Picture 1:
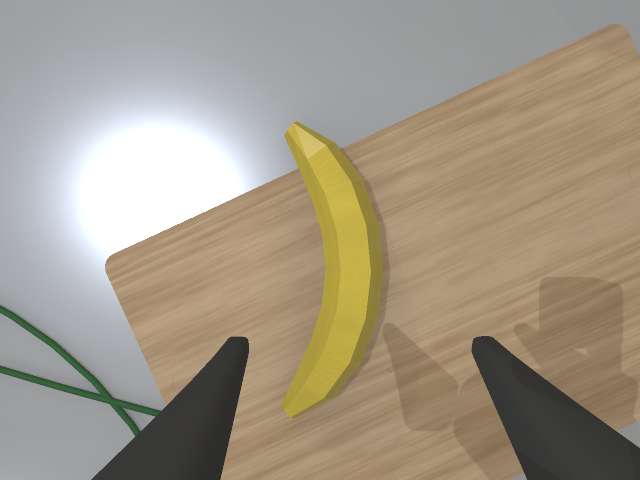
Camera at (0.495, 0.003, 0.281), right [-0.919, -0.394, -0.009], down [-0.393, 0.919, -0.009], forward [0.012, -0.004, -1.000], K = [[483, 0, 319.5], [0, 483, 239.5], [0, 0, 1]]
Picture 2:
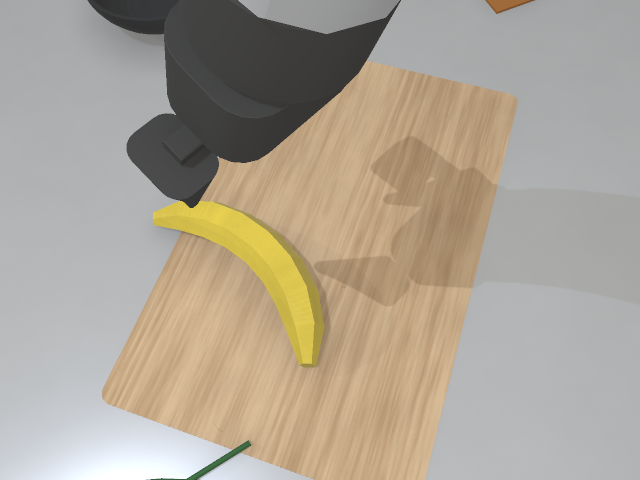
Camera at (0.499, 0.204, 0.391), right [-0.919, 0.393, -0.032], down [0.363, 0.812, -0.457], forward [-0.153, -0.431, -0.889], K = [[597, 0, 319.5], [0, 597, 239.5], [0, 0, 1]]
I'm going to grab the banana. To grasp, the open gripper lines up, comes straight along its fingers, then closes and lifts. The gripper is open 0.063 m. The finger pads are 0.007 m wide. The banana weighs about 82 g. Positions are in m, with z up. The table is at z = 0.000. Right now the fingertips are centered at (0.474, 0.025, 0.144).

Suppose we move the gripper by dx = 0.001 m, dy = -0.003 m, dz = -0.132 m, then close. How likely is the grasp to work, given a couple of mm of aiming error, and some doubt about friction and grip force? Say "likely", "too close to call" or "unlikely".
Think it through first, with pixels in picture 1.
Open fingertips: (286, 290) and (400, 290)
Their height above the table: 0.012 m
Way in: clear.
The fingers overlap it by 0.017 m from their tips.
Width at the pads: 0.031 m
Once gripped, the pads press on it about 10° from head-on.
Weight: about 82 g
Center of mass: (338, 270)
The pads can hold that.
Answer: likely

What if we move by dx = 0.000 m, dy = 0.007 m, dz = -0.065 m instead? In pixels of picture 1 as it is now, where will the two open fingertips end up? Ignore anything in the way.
(267, 327) and (418, 327)

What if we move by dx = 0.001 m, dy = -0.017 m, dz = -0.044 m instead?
(283, 278) and (451, 278)

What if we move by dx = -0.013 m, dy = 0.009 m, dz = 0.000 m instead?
(278, 393) and (502, 393)

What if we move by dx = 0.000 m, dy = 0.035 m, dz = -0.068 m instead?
(242, 386) and (390, 386)

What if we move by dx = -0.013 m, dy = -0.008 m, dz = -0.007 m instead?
(303, 332) and (516, 332)

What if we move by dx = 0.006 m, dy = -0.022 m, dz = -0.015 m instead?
(266, 264) and (467, 263)

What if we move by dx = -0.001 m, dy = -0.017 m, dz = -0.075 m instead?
(294, 274) and (438, 274)

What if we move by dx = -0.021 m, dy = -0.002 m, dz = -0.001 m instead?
(319, 366) and (541, 366)
